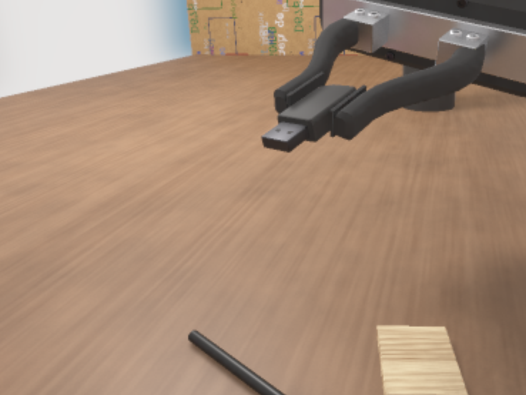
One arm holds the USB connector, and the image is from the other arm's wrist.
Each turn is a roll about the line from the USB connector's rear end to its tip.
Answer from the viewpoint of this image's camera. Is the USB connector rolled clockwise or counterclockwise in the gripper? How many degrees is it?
counterclockwise, 11 deg
